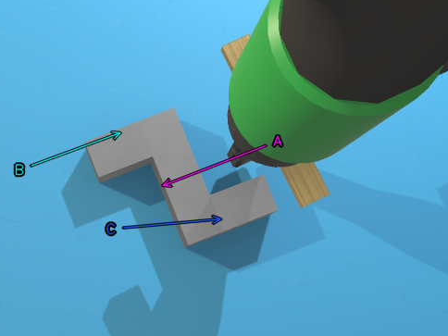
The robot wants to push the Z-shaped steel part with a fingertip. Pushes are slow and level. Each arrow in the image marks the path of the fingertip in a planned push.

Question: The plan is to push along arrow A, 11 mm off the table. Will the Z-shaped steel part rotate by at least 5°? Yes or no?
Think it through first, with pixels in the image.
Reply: The push goes from (265, 145) to (163, 185).
In the image, it goes mostly left.
The center of mass is at (179, 178).
The push's line passes through the center of mass.
Pushing left, through the center of mass, slides it with almost no turn.
Answer: No
